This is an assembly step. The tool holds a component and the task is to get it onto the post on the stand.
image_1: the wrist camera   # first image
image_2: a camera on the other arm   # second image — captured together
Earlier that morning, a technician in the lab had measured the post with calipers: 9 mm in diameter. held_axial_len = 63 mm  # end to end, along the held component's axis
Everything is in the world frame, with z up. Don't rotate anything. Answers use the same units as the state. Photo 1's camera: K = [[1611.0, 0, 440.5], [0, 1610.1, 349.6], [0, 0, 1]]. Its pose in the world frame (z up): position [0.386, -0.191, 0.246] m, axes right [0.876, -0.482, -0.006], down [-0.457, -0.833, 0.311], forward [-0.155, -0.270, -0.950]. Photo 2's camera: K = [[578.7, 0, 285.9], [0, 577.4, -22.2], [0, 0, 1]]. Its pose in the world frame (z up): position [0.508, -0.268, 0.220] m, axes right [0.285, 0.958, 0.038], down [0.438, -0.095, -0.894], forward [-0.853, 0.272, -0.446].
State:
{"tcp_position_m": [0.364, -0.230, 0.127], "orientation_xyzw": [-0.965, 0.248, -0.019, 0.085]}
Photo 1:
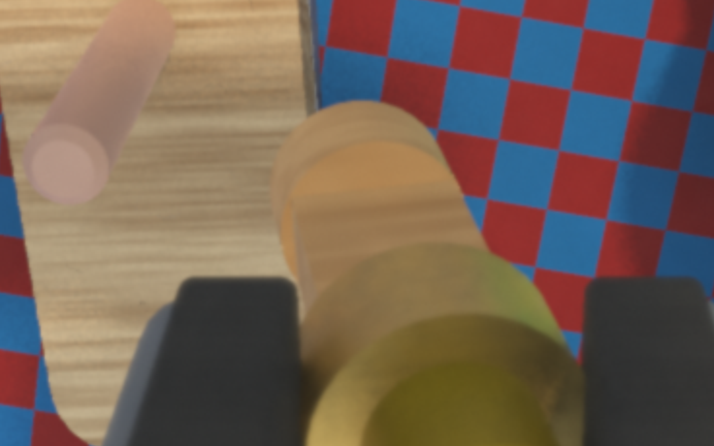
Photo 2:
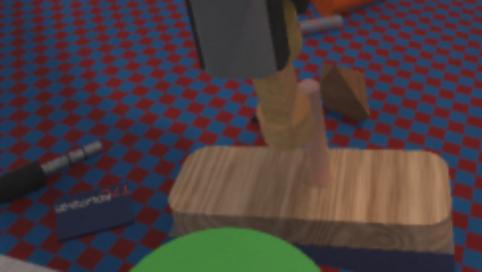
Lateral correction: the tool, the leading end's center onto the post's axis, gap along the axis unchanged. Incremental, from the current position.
[-0.027, 0.015, 0.000]

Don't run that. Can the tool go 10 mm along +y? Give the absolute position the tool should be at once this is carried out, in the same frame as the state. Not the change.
[0.364, -0.220, 0.127]
